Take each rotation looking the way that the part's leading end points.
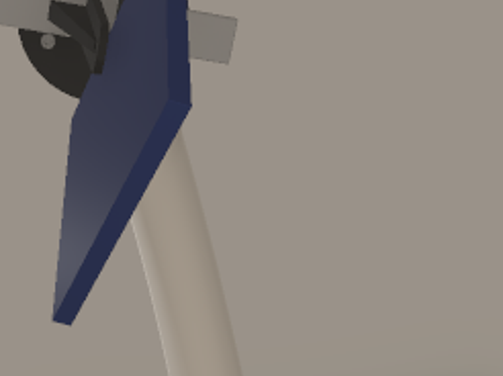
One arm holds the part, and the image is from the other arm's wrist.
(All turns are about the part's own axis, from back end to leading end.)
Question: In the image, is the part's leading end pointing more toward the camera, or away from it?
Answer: Toward

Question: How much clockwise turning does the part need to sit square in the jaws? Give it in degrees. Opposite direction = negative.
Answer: 10
